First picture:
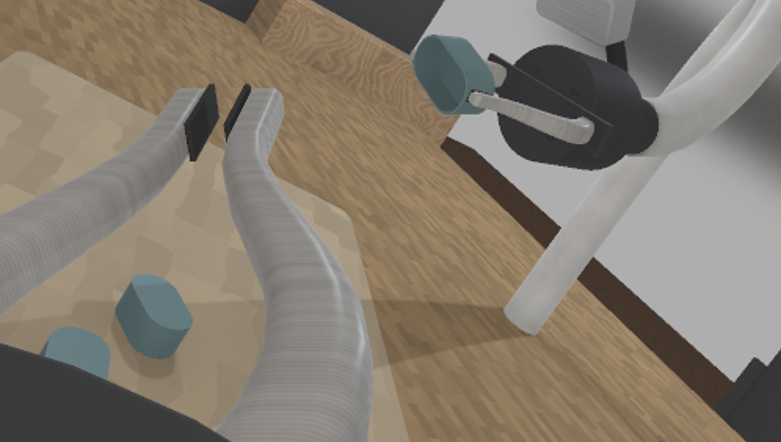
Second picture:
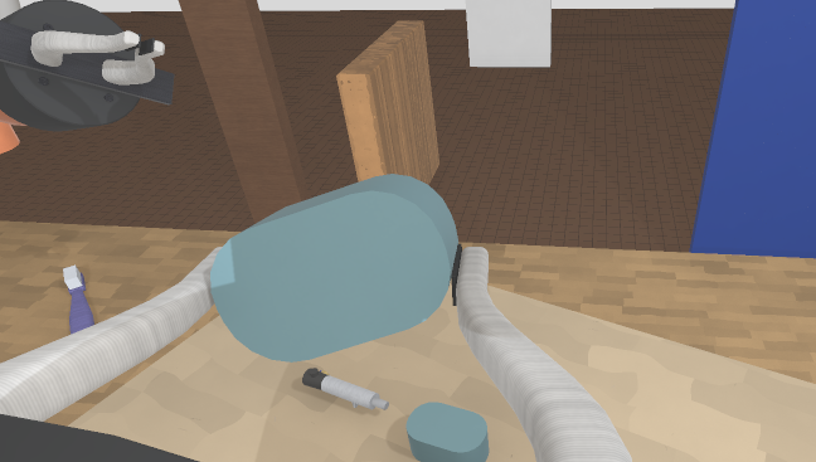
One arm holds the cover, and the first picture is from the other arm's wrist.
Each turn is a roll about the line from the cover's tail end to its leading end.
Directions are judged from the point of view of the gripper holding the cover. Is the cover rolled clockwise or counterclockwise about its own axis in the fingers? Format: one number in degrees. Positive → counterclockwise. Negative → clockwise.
18

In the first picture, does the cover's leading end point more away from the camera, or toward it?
Toward

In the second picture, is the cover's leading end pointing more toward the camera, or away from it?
Away
